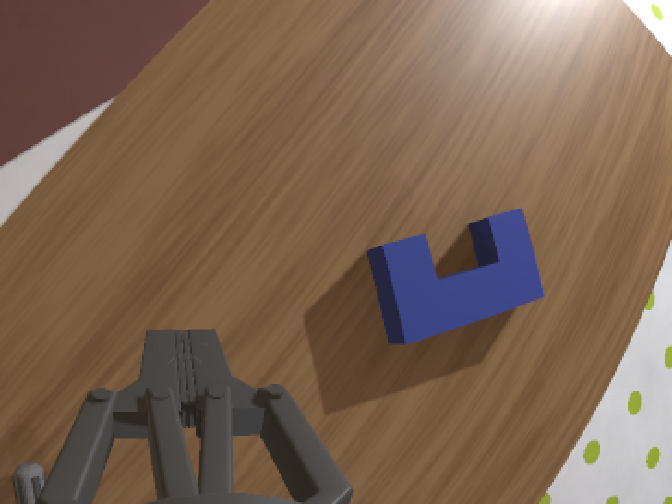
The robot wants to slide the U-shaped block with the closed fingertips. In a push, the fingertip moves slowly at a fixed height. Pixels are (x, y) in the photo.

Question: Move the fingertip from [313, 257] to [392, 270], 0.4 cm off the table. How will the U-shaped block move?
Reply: It slides along with almost no turn.
